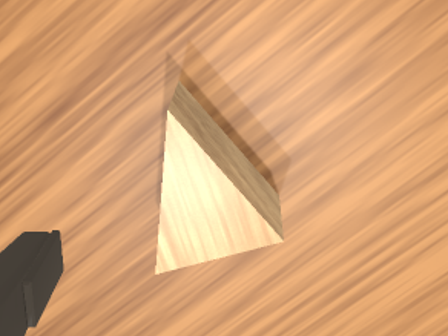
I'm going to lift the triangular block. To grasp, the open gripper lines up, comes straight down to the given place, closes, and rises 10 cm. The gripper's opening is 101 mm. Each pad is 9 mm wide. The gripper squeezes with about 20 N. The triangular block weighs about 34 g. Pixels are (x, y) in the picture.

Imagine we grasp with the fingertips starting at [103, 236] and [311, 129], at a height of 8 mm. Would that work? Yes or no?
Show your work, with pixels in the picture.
Way in: clear.
The fingers overlap it by 28 mm from their tips.
Width at the pads: 40 mm
Once gripped, the pads press on it about 20° from head-on.
Weight: about 34 g
Center of mass: [205, 187], 4 mm horizontally from the middle of where it's gripped
The pads can hold that.
Answer: Yes
